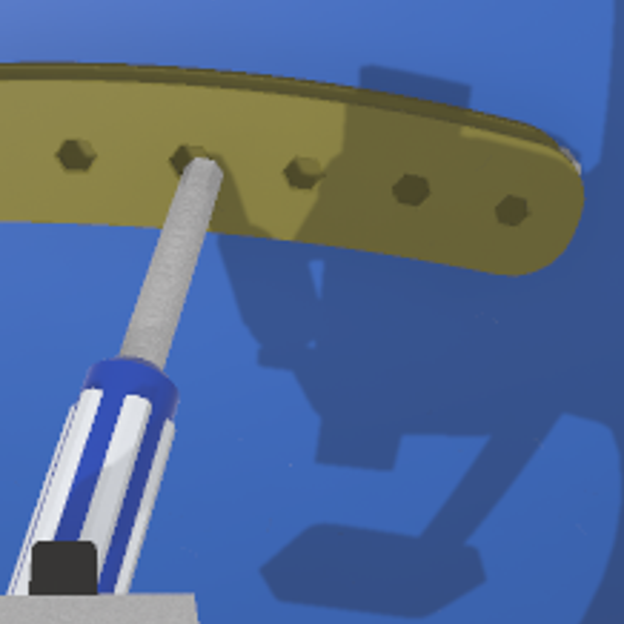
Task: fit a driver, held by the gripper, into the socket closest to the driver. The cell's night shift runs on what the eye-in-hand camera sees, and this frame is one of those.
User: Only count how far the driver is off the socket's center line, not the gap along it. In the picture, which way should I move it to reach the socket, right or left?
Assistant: left
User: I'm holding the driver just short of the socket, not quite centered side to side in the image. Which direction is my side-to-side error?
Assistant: Rightward.
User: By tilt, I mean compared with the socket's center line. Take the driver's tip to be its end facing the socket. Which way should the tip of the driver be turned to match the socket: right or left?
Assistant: Left
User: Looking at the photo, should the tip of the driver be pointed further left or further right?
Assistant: It should be pointed further left.
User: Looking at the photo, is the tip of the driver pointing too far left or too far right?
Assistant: It's pointing too far right.
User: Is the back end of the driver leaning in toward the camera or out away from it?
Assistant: away
